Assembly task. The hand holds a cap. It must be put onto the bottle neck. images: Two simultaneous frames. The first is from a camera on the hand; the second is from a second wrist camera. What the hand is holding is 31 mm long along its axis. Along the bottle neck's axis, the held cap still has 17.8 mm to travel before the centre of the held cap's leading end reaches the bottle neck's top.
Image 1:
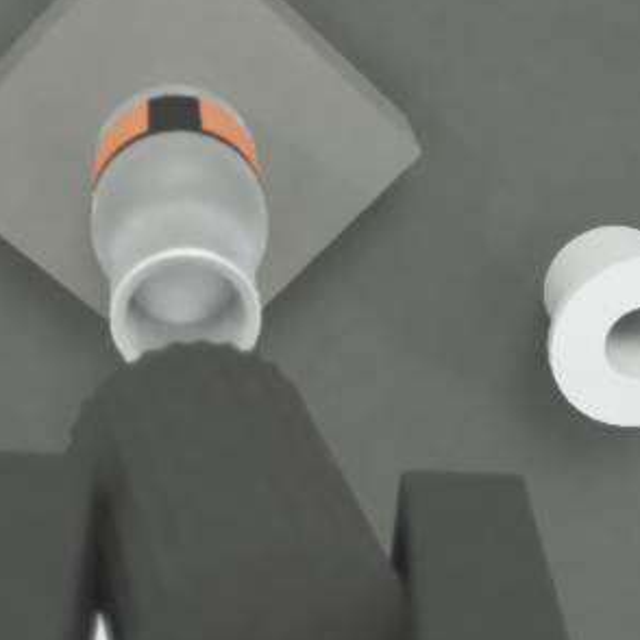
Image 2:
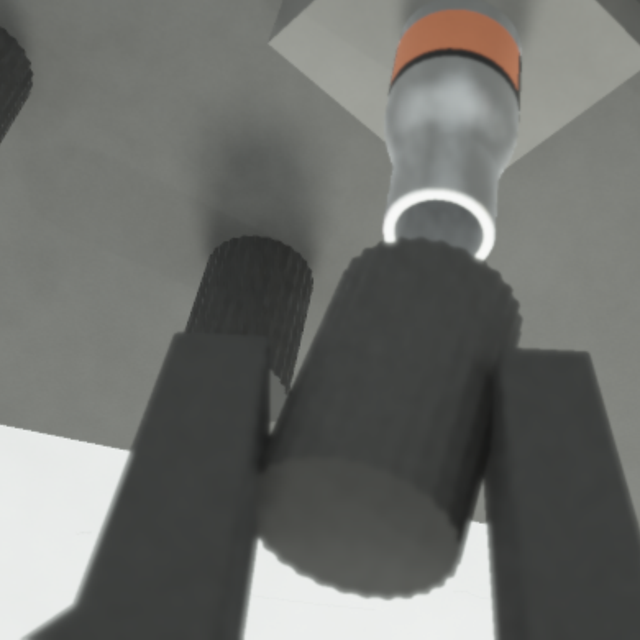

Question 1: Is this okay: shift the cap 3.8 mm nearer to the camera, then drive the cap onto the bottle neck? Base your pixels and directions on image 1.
No. Tilt the cap's tail end 9 degrees to the left, pivoting on its leading end. Then make that move, and push it straight on.
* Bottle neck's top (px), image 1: [186, 319]
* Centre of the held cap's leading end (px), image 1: [189, 450]
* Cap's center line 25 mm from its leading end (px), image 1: [255, 621]
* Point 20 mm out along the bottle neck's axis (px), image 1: [192, 423]
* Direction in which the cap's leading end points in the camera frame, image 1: [-0.28, -0.43, 0.86]
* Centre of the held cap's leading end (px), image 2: [429, 310]
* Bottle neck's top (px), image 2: [438, 234]
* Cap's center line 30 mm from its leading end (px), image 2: [353, 526]
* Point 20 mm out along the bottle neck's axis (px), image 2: [425, 348]
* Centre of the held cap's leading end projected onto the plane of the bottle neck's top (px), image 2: [441, 210]
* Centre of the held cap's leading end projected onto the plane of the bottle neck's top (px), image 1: [184, 356]
